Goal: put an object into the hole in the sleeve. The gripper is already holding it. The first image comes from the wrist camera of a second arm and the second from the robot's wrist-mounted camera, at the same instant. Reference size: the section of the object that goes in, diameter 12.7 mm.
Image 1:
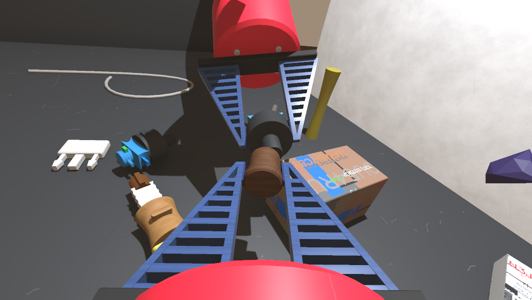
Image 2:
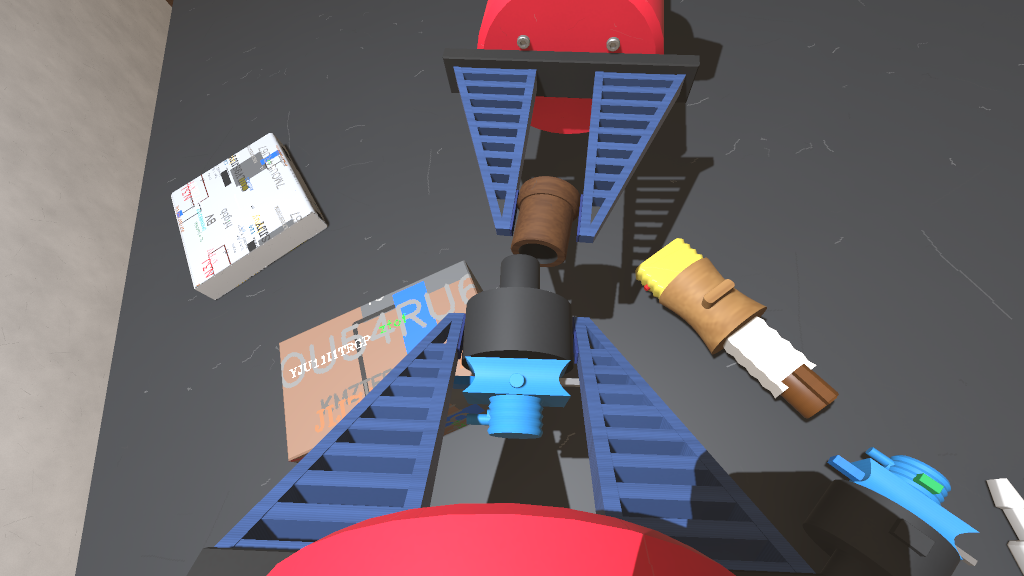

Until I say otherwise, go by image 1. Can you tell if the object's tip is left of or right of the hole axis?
Right

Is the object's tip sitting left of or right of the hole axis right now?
Right

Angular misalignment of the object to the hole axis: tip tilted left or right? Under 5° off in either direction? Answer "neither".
Right

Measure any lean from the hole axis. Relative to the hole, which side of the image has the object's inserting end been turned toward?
Right
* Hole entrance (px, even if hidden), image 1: (265, 158)
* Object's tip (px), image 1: (273, 154)
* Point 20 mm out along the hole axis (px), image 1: (267, 142)
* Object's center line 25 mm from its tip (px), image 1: (268, 135)
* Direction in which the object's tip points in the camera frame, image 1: [0.11, 0.55, -0.83]
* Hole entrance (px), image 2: (537, 254)
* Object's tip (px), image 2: (520, 263)
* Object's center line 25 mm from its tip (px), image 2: (518, 337)
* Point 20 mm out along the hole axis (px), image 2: (526, 310)
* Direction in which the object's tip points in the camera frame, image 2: [0.04, -0.91, 0.42]
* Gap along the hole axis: 4.4 mm
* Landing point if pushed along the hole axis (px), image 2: (523, 251)
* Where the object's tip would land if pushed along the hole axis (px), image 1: (273, 159)

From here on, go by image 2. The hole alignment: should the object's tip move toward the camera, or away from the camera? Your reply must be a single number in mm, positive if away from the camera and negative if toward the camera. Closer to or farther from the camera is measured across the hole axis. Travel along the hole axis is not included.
-0.5
